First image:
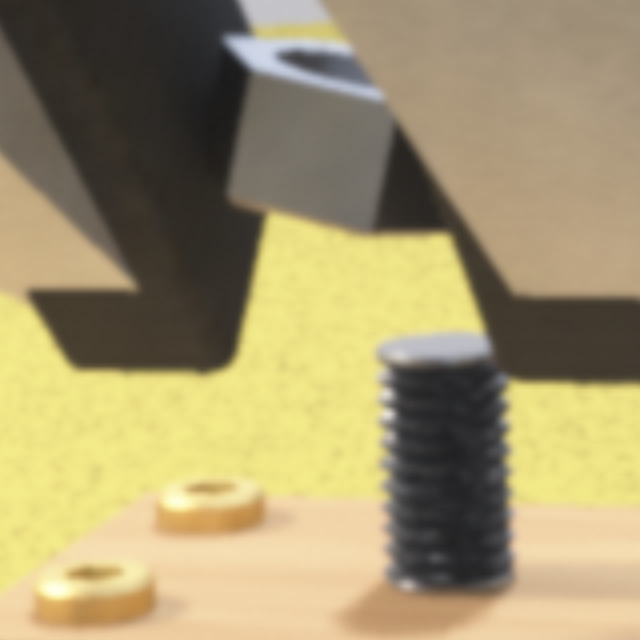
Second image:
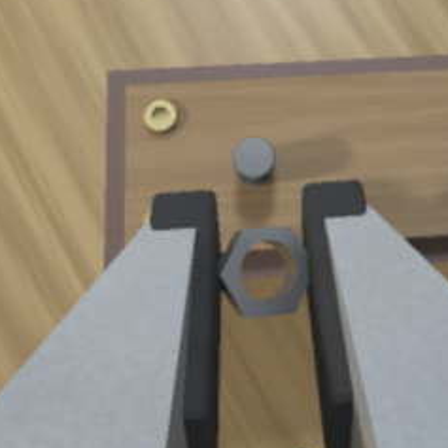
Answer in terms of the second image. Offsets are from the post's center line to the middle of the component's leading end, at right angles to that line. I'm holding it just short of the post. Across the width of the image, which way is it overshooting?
To the right.

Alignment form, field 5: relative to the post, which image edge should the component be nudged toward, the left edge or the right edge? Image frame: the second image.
Left edge

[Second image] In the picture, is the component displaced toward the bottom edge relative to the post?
Yes

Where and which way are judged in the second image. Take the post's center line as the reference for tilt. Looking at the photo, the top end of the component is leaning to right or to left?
right
